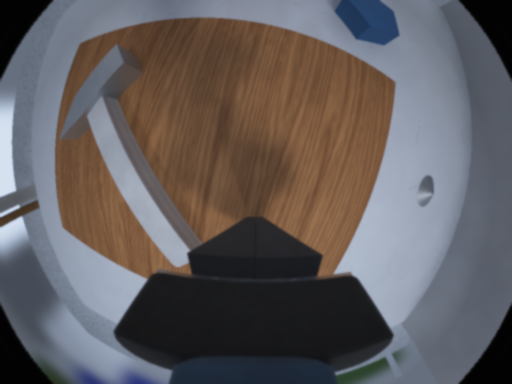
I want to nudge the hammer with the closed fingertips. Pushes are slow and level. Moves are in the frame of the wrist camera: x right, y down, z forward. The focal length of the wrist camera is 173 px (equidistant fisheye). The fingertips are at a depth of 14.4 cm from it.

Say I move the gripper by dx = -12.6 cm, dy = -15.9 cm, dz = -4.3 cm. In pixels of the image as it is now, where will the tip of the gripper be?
(127, 59)

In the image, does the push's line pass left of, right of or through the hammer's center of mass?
Right of it

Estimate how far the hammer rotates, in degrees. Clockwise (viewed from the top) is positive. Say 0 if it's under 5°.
-32
